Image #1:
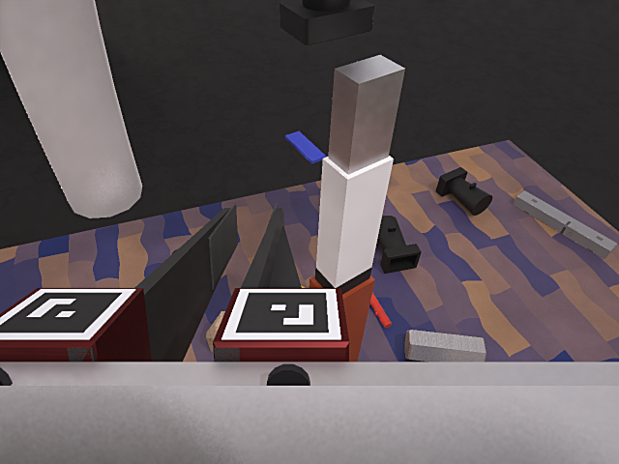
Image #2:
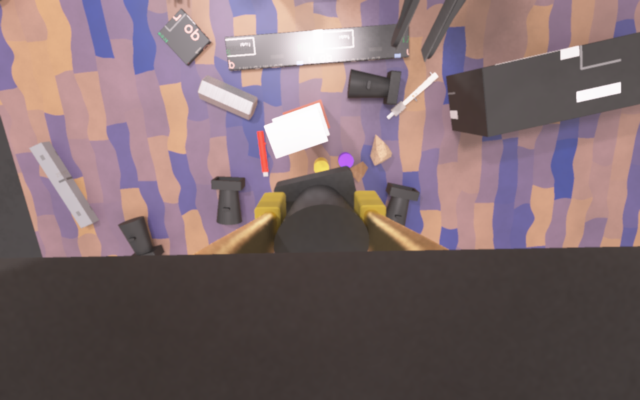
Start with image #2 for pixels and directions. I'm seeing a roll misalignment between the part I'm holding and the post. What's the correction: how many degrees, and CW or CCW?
5.4° CCW
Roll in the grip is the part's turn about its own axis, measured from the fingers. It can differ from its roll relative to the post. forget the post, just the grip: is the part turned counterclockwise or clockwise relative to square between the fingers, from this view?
counterclockwise
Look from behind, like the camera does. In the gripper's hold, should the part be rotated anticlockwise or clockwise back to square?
It should be rotated clockwise by 12.1 degrees.
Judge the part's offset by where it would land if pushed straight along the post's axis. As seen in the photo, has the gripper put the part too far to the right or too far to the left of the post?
It has put it too far to the right.
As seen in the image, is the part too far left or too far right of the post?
Too far right
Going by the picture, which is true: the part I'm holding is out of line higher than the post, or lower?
lower
